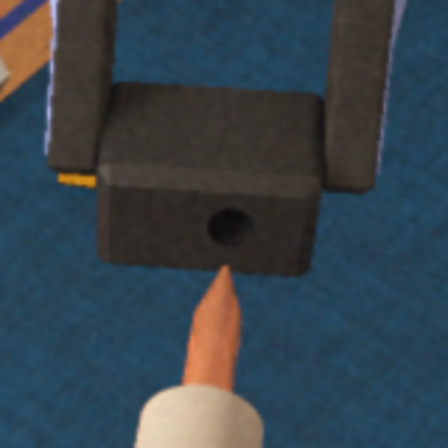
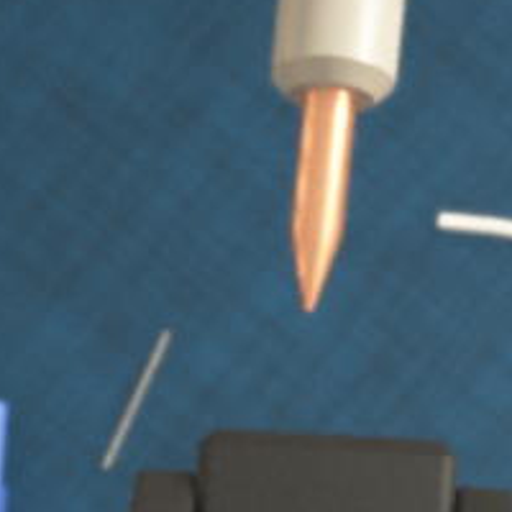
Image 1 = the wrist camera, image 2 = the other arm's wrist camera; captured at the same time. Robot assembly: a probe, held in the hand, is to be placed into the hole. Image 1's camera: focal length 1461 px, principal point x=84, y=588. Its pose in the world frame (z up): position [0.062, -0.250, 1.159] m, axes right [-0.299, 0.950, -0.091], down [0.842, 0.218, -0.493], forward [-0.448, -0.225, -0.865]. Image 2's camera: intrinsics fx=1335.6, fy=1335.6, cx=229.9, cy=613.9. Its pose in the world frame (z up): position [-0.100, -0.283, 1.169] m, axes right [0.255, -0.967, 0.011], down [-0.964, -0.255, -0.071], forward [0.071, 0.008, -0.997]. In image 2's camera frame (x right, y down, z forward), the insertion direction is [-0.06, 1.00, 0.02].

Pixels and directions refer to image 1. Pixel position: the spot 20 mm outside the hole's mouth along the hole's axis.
x=221, y=340

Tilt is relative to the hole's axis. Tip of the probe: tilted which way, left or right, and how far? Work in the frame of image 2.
3° to the left

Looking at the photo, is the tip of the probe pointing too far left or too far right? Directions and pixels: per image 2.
It's pointing too far left.

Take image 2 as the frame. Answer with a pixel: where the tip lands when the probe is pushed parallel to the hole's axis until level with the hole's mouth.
x=300, y=433

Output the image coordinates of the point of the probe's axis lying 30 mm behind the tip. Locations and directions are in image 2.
x=336, y=39

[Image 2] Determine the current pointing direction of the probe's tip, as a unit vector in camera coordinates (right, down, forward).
[-0.11, 0.99, 0.02]

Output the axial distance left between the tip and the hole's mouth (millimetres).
13.5 mm

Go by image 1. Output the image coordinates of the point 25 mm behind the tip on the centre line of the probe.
x=202, y=424

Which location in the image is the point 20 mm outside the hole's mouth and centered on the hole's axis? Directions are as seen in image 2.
x=308, y=264

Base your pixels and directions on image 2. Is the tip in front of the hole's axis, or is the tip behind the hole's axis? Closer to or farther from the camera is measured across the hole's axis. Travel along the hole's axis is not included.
In front

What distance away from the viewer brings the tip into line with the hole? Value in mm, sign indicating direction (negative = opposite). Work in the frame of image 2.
5.6

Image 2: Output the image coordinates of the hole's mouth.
x=298, y=438

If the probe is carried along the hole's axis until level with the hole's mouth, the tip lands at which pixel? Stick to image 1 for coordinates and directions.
x=232, y=193

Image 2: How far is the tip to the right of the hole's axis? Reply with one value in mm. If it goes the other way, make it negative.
0.2

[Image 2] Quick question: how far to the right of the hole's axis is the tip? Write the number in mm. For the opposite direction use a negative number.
0.2

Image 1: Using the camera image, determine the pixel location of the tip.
x=225, y=268

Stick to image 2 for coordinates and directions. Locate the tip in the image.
x=307, y=311

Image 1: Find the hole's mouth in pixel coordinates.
x=231, y=228

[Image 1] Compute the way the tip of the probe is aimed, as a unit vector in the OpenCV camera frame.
[0.16, -0.81, 0.56]

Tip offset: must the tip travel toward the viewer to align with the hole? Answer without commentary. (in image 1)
No
